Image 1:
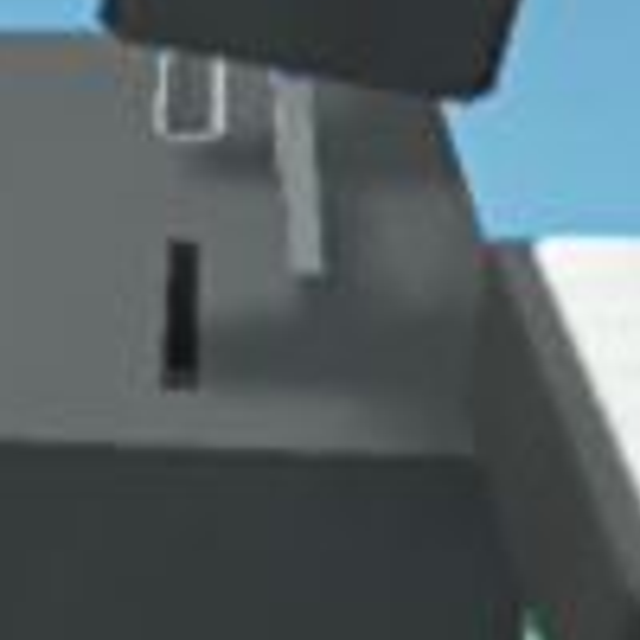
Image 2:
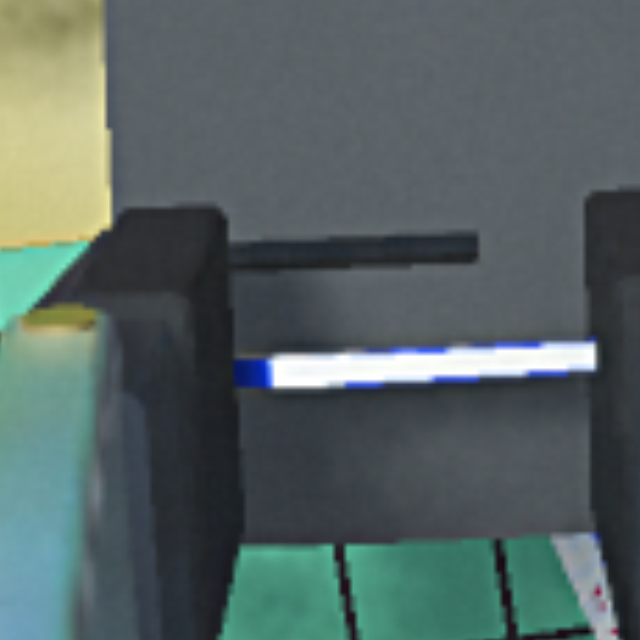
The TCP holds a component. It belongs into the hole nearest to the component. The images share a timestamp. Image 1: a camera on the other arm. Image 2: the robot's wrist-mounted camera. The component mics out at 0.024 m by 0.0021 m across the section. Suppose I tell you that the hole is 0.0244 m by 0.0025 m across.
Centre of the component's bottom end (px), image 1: (301, 245)
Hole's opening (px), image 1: (182, 307)
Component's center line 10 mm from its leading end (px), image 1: (292, 115)
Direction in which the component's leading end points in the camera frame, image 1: [0.09, 0.99, 0.13]
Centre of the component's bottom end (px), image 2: (337, 365)
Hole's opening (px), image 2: (336, 254)
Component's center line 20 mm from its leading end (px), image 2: (395, 365)
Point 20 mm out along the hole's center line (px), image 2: (318, 271)
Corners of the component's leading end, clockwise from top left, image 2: (195, 358), (474, 345), (475, 370), (196, 384)
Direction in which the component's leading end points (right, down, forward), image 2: [-0.26, 0.20, 0.95]
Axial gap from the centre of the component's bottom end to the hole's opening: 5.7 mm
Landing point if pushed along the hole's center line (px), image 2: (341, 357)
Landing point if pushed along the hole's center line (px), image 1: (297, 311)
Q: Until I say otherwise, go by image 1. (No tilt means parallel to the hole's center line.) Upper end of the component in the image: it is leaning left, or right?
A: left
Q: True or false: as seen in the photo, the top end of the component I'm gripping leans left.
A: True
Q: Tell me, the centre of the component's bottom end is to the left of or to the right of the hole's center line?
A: Right
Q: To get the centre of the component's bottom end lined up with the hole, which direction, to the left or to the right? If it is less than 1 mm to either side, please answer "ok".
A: Left
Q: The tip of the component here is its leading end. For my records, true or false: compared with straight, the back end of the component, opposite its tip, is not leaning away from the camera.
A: False
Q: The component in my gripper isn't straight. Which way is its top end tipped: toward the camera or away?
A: Away from the camera.
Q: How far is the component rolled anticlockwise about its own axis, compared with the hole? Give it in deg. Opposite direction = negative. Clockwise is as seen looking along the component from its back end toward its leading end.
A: -1
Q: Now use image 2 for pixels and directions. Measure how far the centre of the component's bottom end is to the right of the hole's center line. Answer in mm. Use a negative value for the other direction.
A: 0.5
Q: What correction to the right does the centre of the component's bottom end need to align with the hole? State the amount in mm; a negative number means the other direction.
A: -0.5
